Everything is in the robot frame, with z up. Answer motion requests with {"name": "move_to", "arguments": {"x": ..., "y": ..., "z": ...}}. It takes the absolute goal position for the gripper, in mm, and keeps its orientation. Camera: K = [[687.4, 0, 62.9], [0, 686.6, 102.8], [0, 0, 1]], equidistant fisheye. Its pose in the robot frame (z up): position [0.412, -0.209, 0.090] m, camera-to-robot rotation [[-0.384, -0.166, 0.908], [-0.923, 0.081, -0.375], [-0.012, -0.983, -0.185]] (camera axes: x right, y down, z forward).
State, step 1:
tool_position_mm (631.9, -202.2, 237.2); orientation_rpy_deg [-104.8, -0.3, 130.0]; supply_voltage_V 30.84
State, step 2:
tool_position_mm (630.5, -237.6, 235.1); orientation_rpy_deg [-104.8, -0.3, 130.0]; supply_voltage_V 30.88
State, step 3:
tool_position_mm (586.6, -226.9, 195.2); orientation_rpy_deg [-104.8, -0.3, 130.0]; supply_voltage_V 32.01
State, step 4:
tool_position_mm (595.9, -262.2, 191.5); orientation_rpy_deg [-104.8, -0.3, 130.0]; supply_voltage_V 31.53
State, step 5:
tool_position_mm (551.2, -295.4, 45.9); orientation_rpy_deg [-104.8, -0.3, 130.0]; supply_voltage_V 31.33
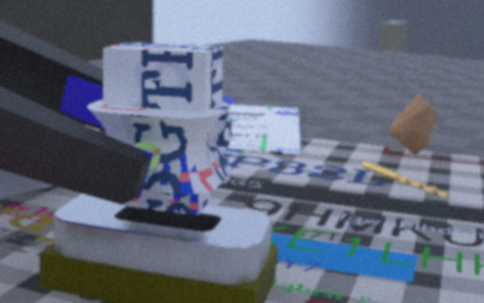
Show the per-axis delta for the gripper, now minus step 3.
(-35.4, -68.5, -149.3)
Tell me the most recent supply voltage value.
31.33 V
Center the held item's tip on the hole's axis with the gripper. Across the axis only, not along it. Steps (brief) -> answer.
Now at (551.2, -295.4, 45.9)
Move by (0.4, -2.1, 0.0)
x: 551.2 + 0.4 = 551.6
y: -295.4 - 2.1 = -297.5
z: 45.9 + 0.0 = 45.9
So: {"name": "move_to", "arguments": {"x": 551.6, "y": -297.5, "z": 45.9}}
